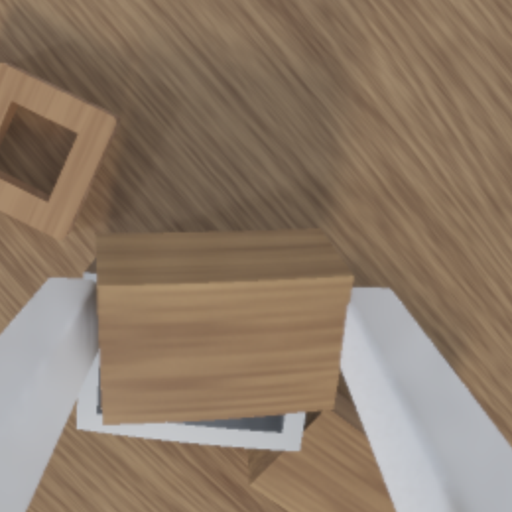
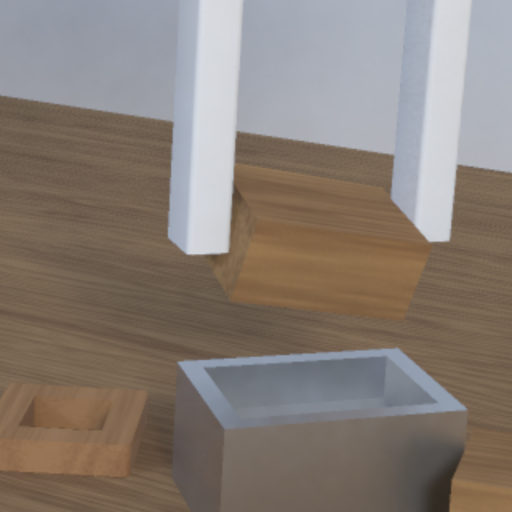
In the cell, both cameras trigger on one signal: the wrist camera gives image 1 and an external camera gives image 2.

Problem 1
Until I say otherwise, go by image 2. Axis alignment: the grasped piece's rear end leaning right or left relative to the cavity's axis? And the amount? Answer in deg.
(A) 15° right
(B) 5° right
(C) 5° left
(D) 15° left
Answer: A
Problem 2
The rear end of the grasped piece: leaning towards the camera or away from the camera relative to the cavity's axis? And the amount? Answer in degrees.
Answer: towards, 8°
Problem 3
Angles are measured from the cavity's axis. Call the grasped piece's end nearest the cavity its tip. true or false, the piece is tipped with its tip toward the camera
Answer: false
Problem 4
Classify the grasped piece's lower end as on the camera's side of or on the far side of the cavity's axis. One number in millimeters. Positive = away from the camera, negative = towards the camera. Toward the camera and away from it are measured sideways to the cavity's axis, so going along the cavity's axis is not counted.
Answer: 22
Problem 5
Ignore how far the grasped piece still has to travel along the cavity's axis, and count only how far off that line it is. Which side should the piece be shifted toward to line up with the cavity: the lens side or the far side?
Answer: the lens side
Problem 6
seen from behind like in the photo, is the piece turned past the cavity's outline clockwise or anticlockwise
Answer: anticlockwise
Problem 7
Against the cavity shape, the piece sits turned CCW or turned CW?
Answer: CCW
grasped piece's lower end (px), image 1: (207, 298)
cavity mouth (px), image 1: (194, 367)
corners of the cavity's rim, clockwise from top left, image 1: (103, 295), (298, 315), (282, 433), (96, 414)
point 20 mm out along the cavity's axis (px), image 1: (191, 402)
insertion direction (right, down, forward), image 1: [-0.02, -0.07, 1.00]
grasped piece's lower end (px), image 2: (297, 278)
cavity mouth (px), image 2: (319, 385)
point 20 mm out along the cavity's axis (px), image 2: (324, 301)
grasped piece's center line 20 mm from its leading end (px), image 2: (323, 205)
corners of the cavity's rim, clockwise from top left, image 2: (203, 367), (386, 356), (438, 403), (240, 418)
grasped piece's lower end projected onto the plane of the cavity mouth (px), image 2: (292, 350)
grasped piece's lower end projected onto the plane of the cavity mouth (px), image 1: (209, 276)
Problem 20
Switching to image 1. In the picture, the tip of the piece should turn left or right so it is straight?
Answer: right
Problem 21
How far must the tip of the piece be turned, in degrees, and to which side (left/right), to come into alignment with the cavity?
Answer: 11 degrees, right
